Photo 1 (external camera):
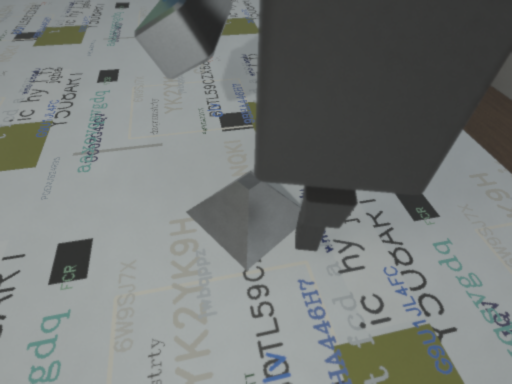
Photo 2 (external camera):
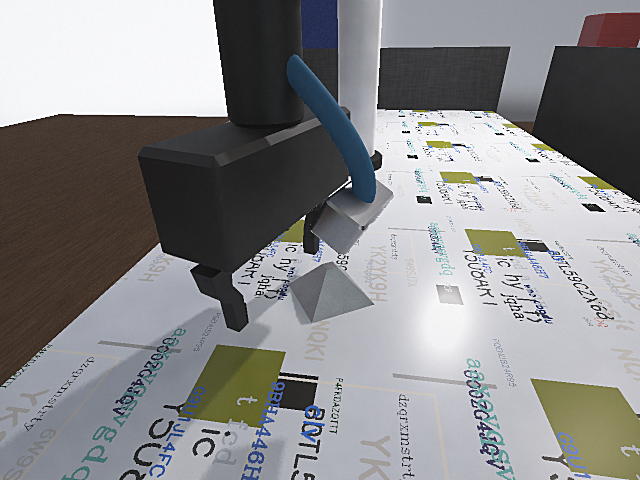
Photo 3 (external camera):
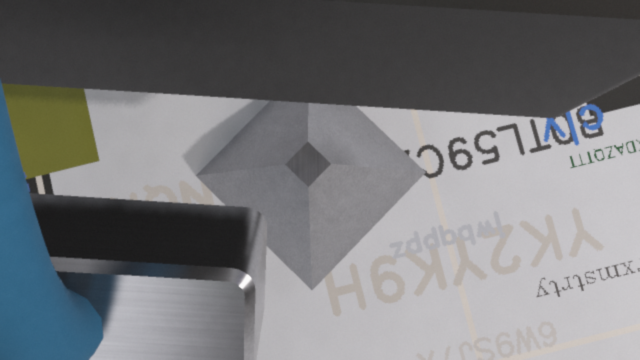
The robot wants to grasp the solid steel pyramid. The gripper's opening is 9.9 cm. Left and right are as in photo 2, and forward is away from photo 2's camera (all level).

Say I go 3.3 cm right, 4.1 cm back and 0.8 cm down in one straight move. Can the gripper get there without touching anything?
No
